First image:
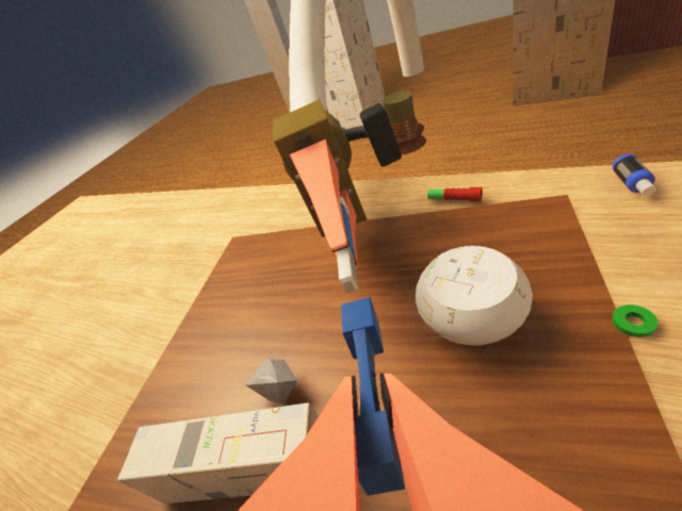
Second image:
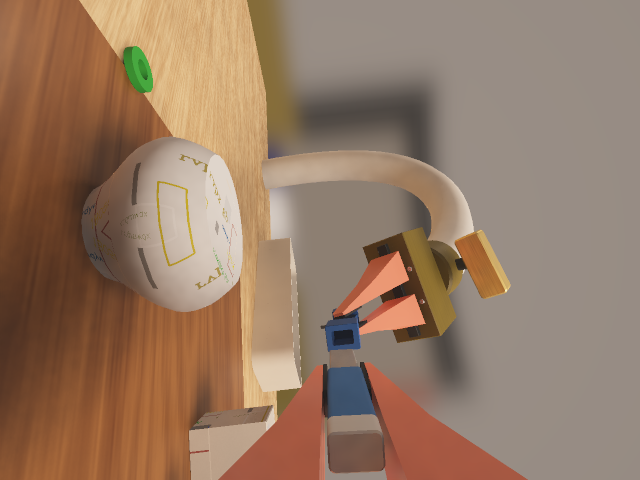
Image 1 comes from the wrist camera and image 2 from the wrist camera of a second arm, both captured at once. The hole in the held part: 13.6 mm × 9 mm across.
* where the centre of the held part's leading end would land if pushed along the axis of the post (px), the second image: (344, 348)
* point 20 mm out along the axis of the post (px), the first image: (352, 311)
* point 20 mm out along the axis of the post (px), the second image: (340, 347)
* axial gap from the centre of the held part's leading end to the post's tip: 25.7 mm
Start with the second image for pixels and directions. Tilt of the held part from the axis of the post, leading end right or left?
left
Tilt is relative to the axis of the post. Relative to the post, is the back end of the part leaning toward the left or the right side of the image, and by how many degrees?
Toward the right side, 5 degrees
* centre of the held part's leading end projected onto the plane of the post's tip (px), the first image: (355, 282)
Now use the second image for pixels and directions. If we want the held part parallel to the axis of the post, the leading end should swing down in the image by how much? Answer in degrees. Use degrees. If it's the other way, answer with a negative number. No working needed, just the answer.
0
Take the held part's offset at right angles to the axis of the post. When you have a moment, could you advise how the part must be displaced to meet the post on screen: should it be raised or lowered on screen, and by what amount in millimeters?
Lowered, 4.7 mm
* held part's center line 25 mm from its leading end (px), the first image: (364, 349)
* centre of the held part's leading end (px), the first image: (360, 314)
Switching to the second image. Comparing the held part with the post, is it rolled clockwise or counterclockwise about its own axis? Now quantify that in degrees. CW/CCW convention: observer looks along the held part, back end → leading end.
4° clockwise
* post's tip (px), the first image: (349, 286)
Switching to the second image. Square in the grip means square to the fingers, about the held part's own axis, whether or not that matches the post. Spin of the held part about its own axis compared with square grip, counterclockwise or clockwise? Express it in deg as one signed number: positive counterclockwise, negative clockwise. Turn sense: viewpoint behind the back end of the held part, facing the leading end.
+12
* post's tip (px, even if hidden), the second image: (341, 356)
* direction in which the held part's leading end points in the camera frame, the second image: [-0.10, -0.06, -0.99]
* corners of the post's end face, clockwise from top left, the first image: (341, 282), (351, 279), (357, 291), (347, 294)
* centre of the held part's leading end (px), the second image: (342, 337)
